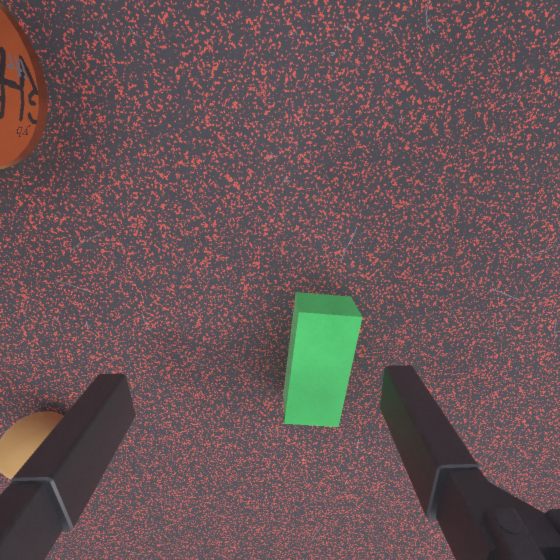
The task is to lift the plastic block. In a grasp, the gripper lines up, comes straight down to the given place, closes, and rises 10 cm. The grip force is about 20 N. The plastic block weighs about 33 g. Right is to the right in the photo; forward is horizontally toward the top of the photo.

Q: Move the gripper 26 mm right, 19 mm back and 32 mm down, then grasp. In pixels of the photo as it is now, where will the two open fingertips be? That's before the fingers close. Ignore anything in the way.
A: (216, 380) and (407, 375)

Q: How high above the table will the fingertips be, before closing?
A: 8 mm

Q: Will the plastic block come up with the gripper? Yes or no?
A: Yes
